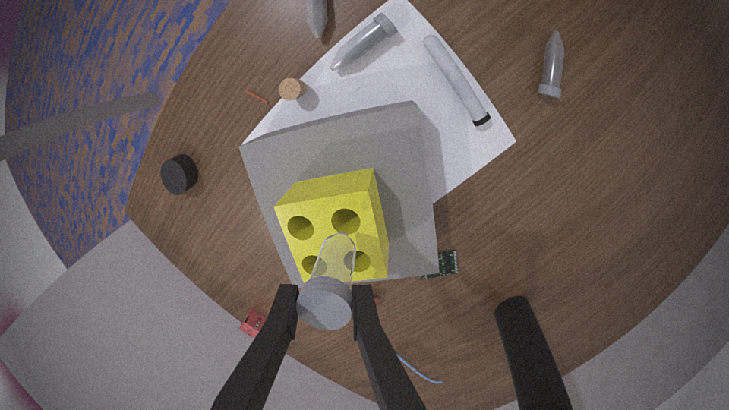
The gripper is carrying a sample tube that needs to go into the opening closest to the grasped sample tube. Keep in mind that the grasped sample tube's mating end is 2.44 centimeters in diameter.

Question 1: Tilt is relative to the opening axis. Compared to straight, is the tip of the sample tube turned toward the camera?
No

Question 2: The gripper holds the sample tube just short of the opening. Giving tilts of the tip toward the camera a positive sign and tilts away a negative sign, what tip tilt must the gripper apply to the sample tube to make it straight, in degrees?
+3°
